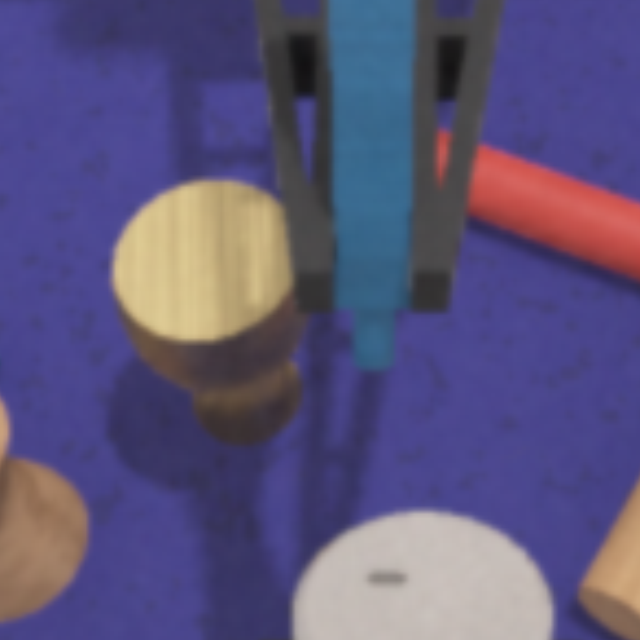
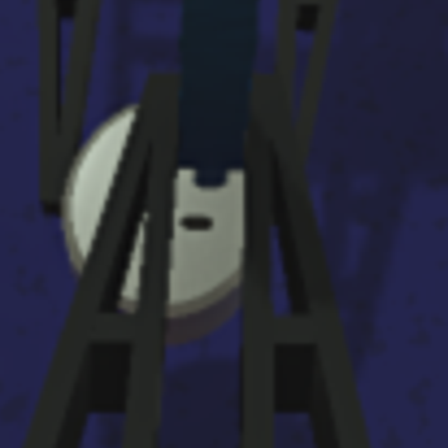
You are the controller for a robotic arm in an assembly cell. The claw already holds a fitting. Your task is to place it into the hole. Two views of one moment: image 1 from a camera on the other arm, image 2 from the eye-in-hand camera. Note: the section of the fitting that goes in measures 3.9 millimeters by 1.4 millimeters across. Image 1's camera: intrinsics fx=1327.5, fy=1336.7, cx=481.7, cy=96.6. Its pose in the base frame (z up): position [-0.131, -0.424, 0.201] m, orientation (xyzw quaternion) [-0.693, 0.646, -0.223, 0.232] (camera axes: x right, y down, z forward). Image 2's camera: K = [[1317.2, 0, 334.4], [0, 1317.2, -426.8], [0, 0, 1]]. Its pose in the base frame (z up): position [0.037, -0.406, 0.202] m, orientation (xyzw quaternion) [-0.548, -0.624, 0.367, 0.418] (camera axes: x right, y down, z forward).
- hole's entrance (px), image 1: x=386, y=578
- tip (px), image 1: x=373, y=364
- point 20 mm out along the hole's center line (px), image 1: x=387, y=429
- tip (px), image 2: x=209, y=182
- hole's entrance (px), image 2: x=196, y=222
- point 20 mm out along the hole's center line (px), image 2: x=198, y=170
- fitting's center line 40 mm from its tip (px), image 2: x=219, y=16
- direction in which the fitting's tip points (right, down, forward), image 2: [-0.09, 0.70, 0.71]
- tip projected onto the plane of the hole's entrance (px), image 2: x=206, y=249
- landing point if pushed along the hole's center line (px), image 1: x=373, y=556

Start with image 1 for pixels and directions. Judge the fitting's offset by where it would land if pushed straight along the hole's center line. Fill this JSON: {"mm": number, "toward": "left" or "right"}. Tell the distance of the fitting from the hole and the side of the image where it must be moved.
{"mm": 1, "toward": "right"}

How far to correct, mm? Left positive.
-1 mm

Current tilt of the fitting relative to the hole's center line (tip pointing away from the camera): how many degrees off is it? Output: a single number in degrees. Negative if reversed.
3

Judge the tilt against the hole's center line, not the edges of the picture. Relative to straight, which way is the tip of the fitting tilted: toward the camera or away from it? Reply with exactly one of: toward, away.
away

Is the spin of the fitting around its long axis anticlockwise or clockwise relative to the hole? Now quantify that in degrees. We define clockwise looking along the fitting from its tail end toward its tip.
Unclear from this view: somewhere between 23° clockwise and 8° anticlockwise. I'd look again from closer, or from another side.

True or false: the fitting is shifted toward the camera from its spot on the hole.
False

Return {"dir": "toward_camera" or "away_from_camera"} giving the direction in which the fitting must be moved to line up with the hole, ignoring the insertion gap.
{"dir": "toward_camera"}

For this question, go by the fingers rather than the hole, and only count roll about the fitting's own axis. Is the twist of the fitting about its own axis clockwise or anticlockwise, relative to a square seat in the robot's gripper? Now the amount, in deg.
Unclear from this view: somewhere between 22° clockwise and 9° anticlockwise. I'd look again from closer, or from another side.

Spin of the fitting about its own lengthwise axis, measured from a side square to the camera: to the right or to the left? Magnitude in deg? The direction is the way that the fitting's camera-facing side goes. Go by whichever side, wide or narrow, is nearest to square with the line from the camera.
Unclear from this view: probably between 16° left and 20° right. A closer look or another angle would help.

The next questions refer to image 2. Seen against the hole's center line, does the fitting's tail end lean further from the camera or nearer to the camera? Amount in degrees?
further, 3°
